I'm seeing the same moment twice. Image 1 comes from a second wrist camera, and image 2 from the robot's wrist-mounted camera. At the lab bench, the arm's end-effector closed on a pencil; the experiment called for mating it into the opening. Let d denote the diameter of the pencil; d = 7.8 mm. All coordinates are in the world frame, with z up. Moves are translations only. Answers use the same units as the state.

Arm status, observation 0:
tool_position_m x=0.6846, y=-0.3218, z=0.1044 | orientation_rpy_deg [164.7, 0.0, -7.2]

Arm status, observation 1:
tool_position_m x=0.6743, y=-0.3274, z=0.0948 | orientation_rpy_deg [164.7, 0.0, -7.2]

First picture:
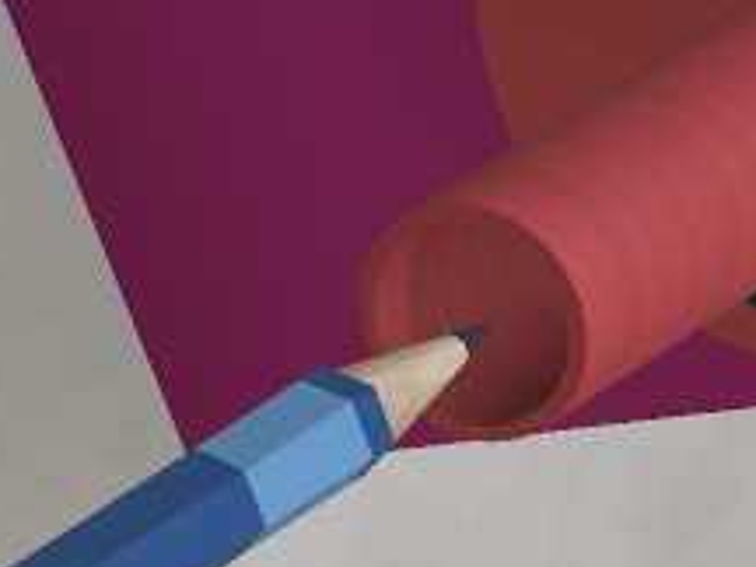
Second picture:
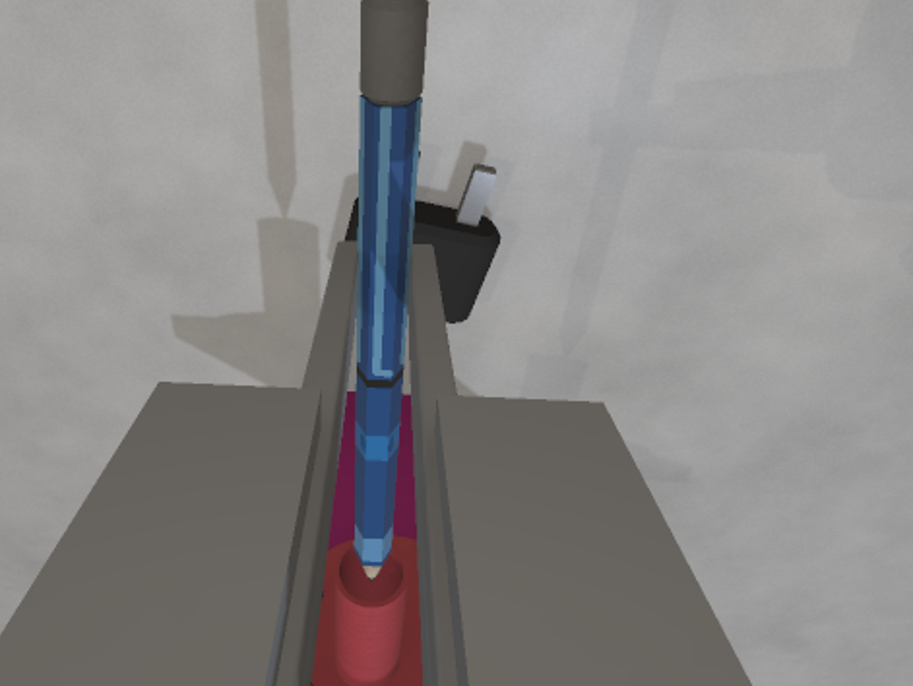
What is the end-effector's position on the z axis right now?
0.0948

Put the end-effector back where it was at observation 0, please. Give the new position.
x=0.6846, y=-0.3218, z=0.1044
